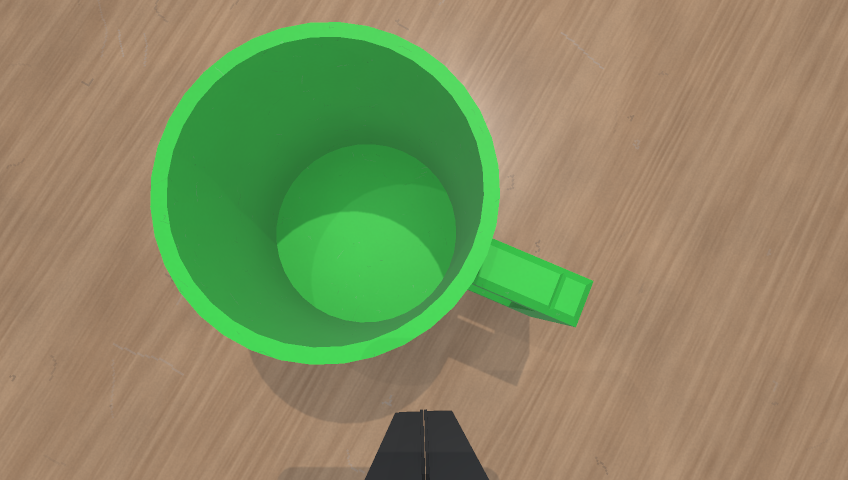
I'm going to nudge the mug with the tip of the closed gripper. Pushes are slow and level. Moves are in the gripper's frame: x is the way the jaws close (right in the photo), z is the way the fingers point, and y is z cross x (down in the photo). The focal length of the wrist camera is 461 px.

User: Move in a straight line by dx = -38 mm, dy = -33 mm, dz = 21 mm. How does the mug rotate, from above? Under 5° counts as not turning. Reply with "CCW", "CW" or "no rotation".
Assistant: CW

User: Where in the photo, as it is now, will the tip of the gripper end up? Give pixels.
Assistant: [294, 293]
